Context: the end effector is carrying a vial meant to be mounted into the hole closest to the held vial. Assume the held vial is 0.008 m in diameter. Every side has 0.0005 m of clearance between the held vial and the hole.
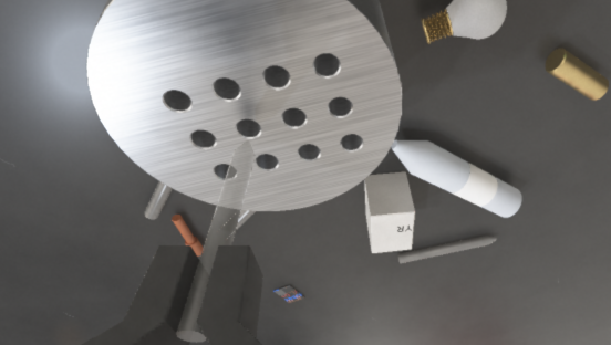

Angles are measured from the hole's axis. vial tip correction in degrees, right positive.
-8
